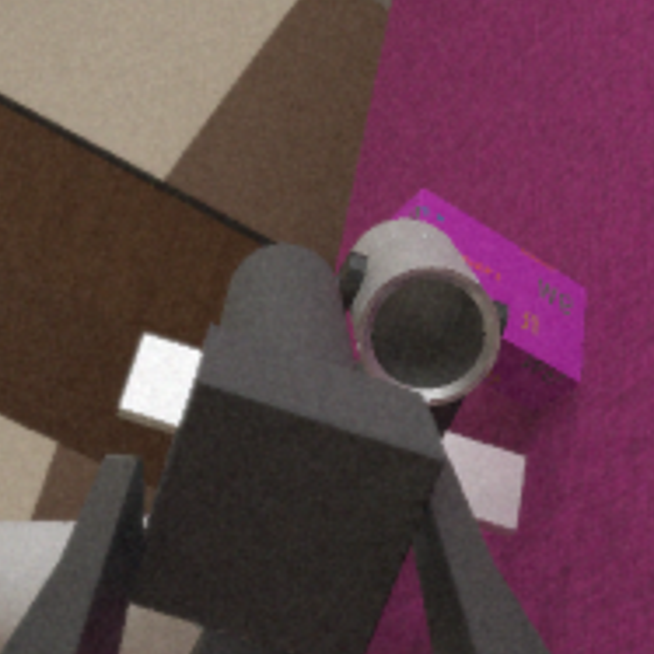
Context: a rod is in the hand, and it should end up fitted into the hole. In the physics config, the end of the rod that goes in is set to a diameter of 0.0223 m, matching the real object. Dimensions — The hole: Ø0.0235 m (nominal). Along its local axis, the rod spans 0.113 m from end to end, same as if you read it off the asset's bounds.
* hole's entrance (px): (429, 337)
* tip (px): (283, 298)
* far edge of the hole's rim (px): (440, 390)
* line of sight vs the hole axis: 18.0°
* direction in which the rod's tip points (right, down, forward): [-0.03, -0.28, 0.96]
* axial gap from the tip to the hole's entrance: 2 mm
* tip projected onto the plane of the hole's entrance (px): (284, 296)

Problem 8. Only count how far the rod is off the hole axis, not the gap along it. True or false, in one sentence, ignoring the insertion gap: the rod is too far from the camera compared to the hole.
False, it is not too far from the camera.

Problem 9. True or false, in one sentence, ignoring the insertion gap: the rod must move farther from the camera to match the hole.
True, it must move farther from the camera.

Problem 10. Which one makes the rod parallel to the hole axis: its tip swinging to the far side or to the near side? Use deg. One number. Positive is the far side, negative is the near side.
-2.3

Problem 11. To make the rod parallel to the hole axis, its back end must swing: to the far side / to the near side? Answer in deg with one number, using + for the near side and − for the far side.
-2.3
